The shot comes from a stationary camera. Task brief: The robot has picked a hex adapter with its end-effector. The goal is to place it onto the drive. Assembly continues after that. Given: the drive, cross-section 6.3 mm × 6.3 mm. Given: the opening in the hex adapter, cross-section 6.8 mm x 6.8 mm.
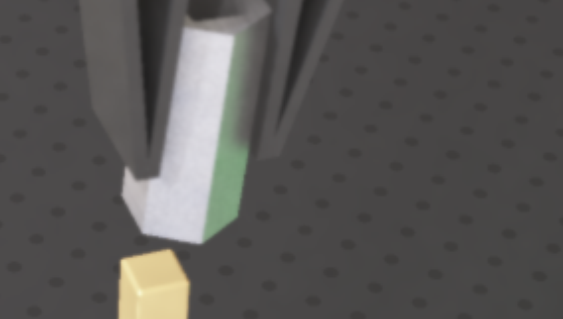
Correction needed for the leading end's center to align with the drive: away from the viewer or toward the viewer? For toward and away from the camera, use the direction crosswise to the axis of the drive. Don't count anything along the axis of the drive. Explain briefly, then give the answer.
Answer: Leading end at (179, 208), drive at (155, 269)
Gap along the axis ≈ 8.2 mm
Pushed straight on, it lands at (175, 262)
Its miss has a component of 8.7 px away from the viewer
Scale that way ≈ 5.88 px/mm
Offset = 8.7 / 5.88 = 1.5 mm
So: Toward

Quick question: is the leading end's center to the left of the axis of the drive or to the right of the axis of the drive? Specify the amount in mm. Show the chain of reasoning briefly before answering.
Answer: Leading end at (179, 208), drive at (155, 269)
Gap along the axis ≈ 8.2 mm
Pushed straight on, it lands at (175, 262)
Its miss has a component of 19.6 px to the right
Scale that way ≈ 8.72 px/mm
Offset = 19.6 / 8.72 = 2.2 mm
So: 2.2 mm right

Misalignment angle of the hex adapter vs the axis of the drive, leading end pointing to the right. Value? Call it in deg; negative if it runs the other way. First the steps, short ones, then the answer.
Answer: Leading end at (179, 208)
20 mm back along its center line: (200, 67)
If it were straight, that would be at (188, 67)
The difference has a component of 11.2 px to the right
At about 9.31 px/mm, that's 11.2 / 9.31 = 1.2 mm
Its back end leans asin(1.2 / 20) = 3° that way, so its leading end points to the left
So: -3
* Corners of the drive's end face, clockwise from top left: (124, 258), (169, 249), (186, 280), (140, 290)
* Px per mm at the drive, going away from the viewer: 5.9
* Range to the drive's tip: 25.4 cm
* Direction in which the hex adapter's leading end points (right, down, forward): [-0.11, 0.80, 0.59]
